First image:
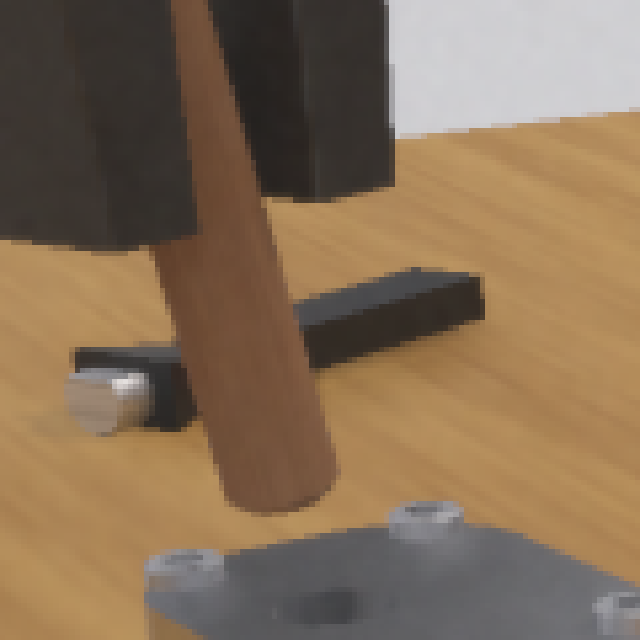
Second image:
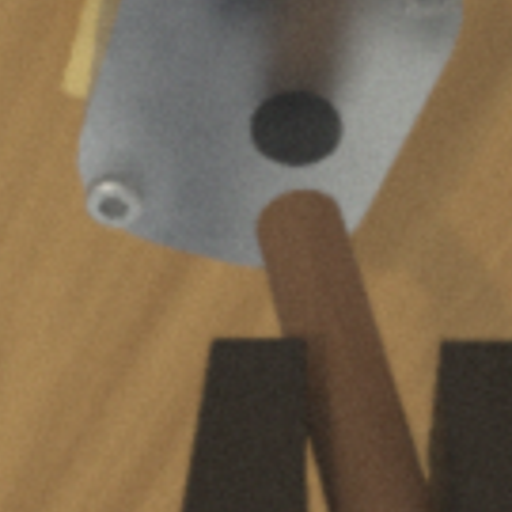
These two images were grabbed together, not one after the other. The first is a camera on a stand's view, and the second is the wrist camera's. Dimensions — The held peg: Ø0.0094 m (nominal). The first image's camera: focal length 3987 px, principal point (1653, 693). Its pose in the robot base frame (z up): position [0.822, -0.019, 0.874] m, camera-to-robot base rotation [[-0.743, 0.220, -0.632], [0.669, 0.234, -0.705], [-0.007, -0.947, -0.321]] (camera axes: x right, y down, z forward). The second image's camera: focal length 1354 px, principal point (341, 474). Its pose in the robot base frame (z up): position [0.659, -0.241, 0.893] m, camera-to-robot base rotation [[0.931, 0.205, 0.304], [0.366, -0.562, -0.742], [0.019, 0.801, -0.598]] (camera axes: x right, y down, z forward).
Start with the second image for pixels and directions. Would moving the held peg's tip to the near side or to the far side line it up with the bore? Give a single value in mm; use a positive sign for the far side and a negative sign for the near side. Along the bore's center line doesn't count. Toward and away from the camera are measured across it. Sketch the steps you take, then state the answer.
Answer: The second image: tip at (296, 215), bore at (296, 129)
The first image: tip at (286, 497), bore at (334, 606)
Let g be the gap along the axis, d the offset away from the second image's camera, and s the offset to the right in the second image
s ≈ 0.0 mm
In the second image it looks 8.8 mm out along the axis: 0.63 g + 0.78 d = 8.8
In the first image it looks 9.5 mm out along the axis: 0.96 g + 0.21 d - 0.19 s = 9.5
Solving: g = 9.0 mm, d = 4.0 mm
Final answer: -4.0
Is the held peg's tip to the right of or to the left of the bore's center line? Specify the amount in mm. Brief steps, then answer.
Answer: Tip at (296, 215), bore at (296, 129)
Gap along the axis ≈ 9.0 mm
Pushed straight in, it lands at (296, 159)
Its miss has a component of 0.3 px right
Scale that way ≈ 9.14 px/mm
Offset = 0.3 / 9.14 = 0.0 mm
Final answer: 0.0 mm
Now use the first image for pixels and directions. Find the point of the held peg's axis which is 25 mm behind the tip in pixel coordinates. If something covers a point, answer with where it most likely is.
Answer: (204, 218)
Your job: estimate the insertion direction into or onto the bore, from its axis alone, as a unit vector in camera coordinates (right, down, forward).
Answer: [0.01, 0.95, 0.32]
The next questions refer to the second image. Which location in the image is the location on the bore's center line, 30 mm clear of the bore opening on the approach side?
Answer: (295, 334)
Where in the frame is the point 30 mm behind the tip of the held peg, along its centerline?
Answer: (358, 431)
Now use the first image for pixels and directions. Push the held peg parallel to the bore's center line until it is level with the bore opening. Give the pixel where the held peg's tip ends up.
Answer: (298, 600)
